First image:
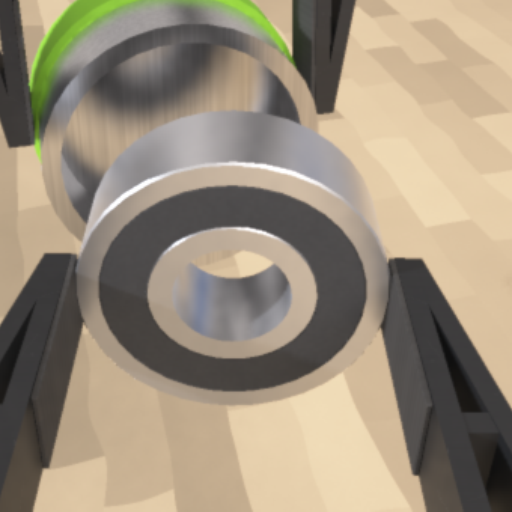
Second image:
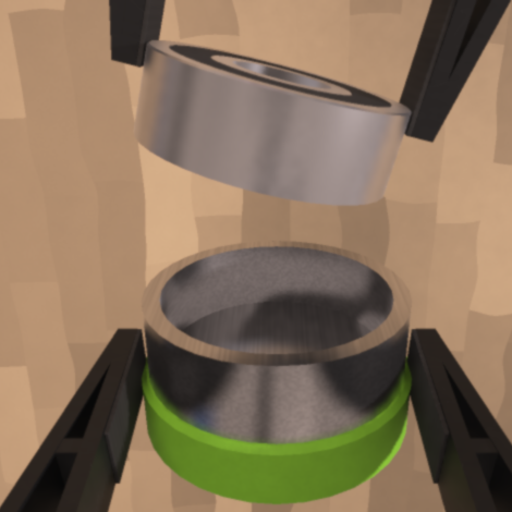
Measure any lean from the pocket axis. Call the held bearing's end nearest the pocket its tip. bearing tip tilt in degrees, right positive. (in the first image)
14
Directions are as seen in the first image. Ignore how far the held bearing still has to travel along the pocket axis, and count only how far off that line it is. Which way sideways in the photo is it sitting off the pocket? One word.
right
